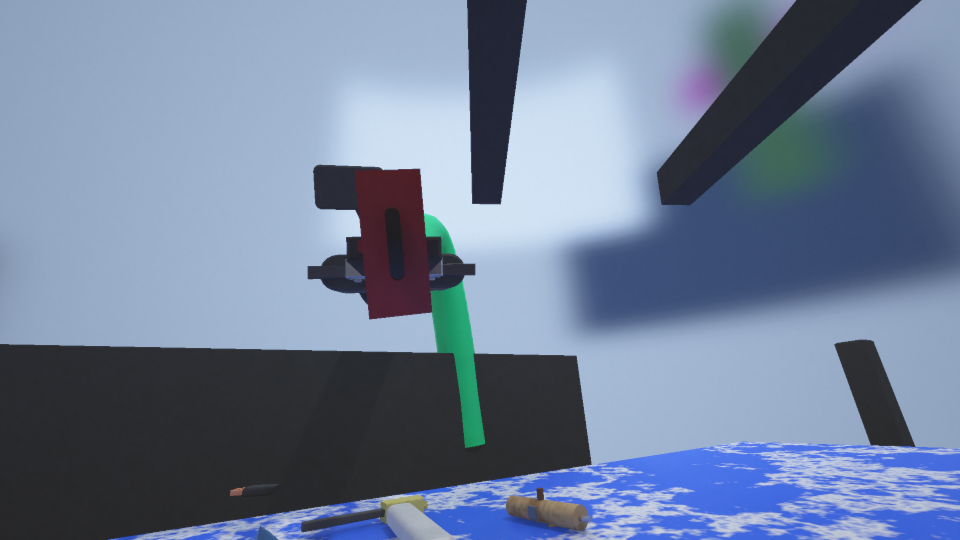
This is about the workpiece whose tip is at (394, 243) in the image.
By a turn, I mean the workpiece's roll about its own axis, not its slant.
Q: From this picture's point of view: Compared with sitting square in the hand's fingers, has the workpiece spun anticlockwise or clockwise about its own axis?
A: Anticlockwise
